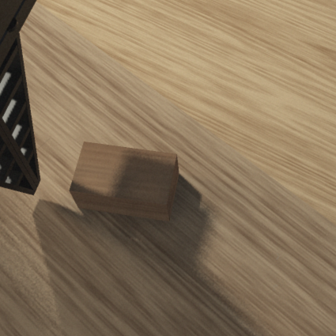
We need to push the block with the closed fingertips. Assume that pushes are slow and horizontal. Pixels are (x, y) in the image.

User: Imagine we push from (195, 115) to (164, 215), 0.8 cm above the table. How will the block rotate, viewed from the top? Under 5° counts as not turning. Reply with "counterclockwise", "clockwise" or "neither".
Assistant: clockwise
